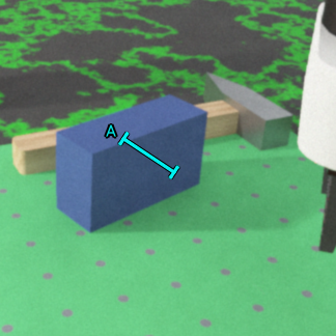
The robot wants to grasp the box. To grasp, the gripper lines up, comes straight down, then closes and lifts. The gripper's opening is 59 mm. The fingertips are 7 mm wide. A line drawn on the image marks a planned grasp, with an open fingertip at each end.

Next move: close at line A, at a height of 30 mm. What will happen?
It's held firmly, and lifts cleanly.
